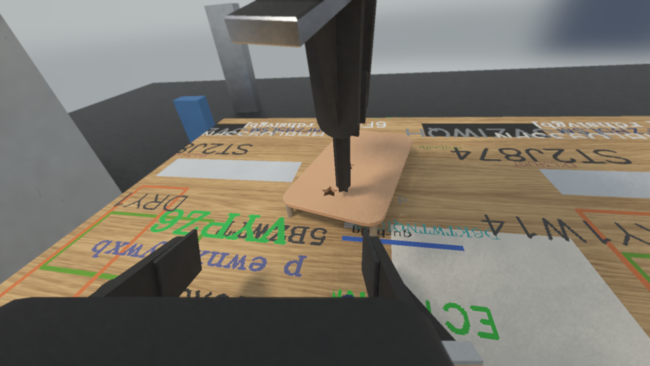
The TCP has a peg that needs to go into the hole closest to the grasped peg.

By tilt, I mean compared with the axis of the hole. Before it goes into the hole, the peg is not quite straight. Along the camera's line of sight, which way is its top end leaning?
Toward the camera

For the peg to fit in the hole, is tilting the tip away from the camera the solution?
No

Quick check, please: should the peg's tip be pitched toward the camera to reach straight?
Yes

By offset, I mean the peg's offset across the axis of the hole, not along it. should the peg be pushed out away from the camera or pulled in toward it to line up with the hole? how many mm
pushed out away from the camera, 4.7 mm

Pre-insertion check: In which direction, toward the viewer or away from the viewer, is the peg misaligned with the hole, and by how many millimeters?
Toward the viewer, 4.7 mm

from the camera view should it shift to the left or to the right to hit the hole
to the left

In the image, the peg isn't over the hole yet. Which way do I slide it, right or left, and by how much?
Left, 10.0 mm

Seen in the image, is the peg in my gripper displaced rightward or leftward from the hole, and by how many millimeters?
Rightward, 10.0 mm
